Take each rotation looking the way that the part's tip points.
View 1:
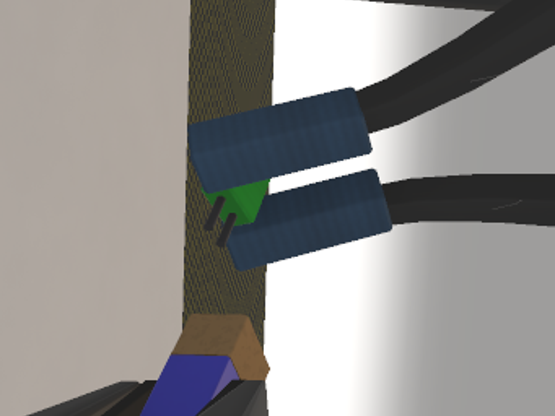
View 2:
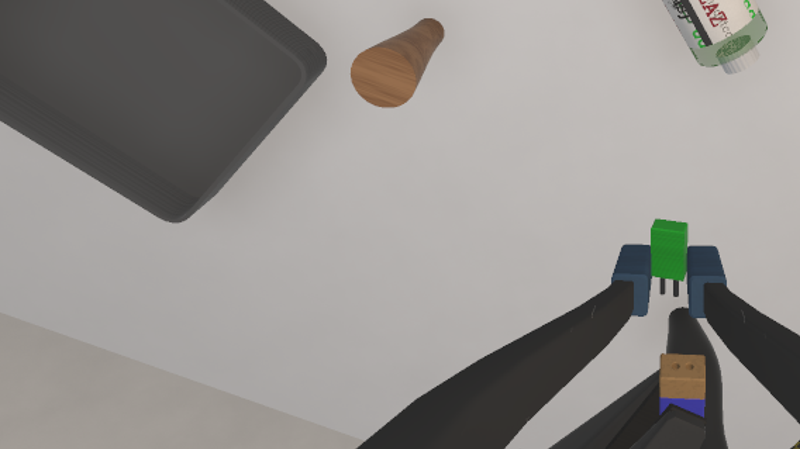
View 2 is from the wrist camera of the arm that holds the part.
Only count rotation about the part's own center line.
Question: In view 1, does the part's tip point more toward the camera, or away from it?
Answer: Toward

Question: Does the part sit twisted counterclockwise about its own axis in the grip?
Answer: No
